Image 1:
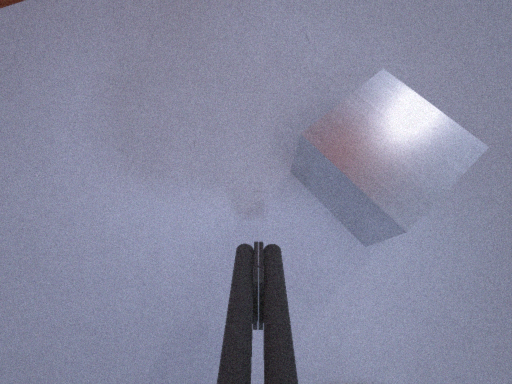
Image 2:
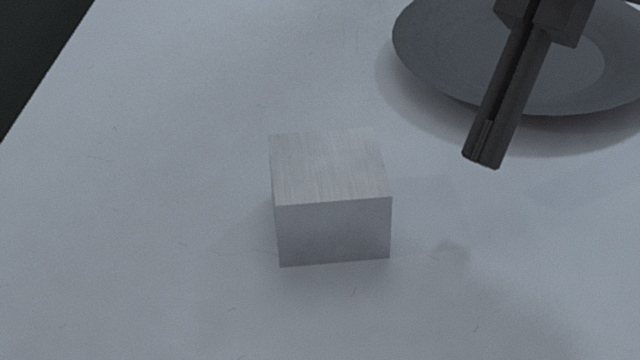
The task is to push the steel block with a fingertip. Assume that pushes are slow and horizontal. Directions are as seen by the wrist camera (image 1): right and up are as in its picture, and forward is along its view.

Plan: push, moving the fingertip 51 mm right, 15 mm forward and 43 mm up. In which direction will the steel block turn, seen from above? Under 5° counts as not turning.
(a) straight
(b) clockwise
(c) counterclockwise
a
